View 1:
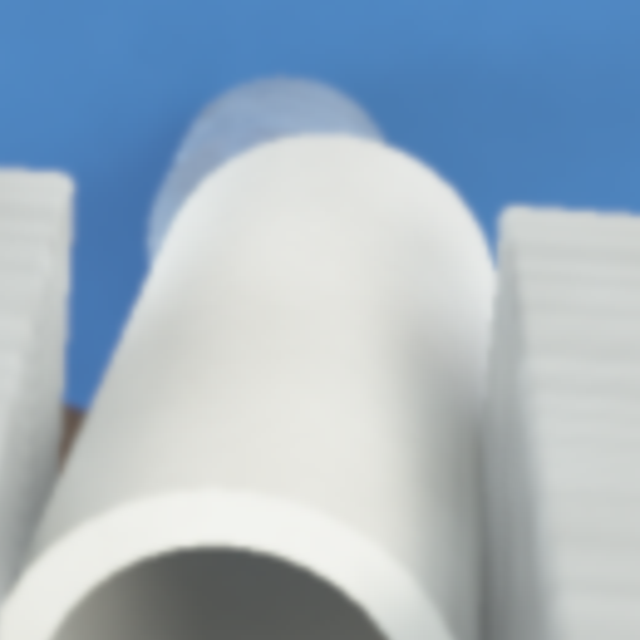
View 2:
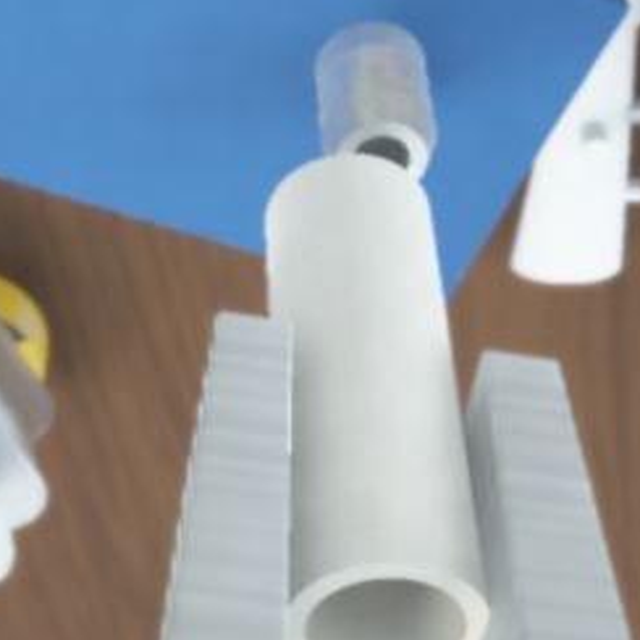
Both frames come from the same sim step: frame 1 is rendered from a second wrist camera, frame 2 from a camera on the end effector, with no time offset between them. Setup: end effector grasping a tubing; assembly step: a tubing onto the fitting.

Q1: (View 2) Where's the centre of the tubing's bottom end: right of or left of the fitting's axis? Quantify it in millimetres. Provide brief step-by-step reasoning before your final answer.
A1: Leading end at (347, 217), fitting at (381, 159)
Gap along the axis ≈ 8.0 mm
Pushed straight on, it lands at (342, 163)
Its miss has a component of 39.2 px left
Scale that way ≈ 10.61 px/mm
Offset = 39.2 / 10.61 = 3.7 mm
Answer: left, 3.7 mm
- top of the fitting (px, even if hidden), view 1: (258, 263)
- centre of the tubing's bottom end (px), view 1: (325, 298)
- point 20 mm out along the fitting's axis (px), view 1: (215, 395)
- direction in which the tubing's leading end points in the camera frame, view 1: [0.15, -0.21, 0.97]
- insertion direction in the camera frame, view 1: [0.15, -0.21, 0.97]
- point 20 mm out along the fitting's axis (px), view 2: (398, 301)
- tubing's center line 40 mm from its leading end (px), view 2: (379, 561)
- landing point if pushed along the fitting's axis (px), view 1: (337, 250)

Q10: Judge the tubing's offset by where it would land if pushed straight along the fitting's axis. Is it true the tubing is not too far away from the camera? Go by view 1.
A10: Yes
